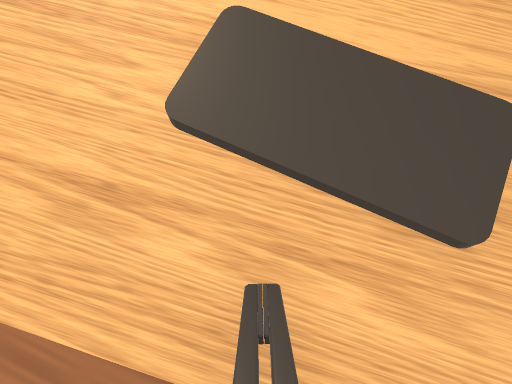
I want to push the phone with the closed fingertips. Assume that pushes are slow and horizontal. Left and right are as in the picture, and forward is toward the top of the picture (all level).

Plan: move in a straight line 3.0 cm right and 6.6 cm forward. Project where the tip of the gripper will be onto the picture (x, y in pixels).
(327, 135)

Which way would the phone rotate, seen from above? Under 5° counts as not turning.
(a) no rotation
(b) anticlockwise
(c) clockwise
a

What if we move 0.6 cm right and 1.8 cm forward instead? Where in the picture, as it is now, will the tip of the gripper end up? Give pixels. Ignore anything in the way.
(275, 242)

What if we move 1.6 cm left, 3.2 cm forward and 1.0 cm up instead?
(221, 201)
